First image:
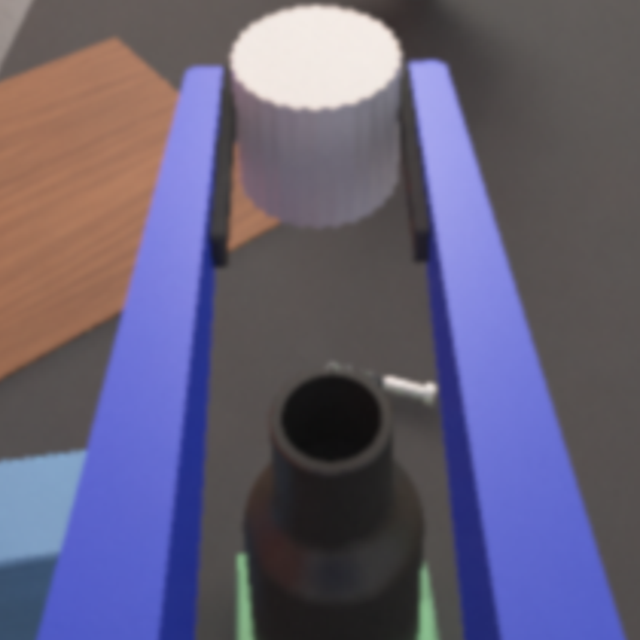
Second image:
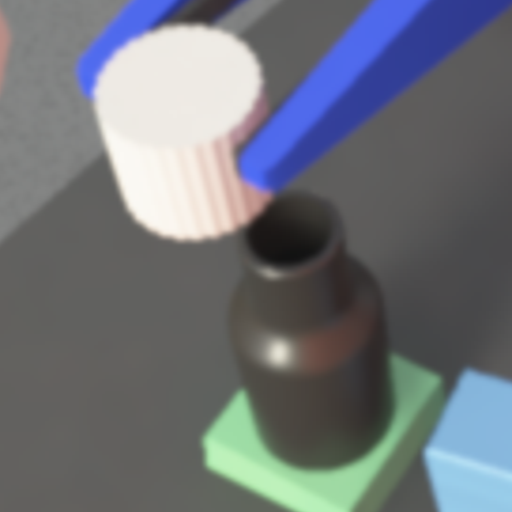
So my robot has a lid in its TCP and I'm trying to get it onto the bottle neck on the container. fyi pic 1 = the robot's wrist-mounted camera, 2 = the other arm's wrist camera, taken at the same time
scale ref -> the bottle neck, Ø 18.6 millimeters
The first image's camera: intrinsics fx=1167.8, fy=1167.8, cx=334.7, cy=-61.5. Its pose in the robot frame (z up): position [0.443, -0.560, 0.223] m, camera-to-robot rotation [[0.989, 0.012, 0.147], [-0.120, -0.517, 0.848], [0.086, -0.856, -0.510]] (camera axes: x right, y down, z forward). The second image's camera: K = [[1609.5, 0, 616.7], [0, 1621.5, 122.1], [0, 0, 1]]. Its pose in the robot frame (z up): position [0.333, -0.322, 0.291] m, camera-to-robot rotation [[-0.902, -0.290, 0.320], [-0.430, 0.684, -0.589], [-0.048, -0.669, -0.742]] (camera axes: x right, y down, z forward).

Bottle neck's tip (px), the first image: (331, 416)
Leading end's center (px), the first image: (318, 170)
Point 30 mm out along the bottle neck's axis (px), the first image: (328, 273)
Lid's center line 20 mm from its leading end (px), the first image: (315, 59)
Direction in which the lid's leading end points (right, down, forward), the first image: [0.01, 0.86, 0.52]
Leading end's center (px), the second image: (201, 176)
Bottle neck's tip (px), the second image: (289, 230)
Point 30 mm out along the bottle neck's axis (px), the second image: (267, 120)
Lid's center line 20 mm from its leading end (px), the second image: (179, 90)
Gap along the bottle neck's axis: 33.9 mm
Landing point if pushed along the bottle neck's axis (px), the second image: (234, 300)
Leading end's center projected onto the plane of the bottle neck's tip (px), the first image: (322, 329)
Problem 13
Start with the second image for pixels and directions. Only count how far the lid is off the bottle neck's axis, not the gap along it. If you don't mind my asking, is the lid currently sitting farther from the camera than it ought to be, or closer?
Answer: closer
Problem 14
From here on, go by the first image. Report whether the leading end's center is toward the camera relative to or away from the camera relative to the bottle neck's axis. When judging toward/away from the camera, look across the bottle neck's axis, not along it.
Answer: Away
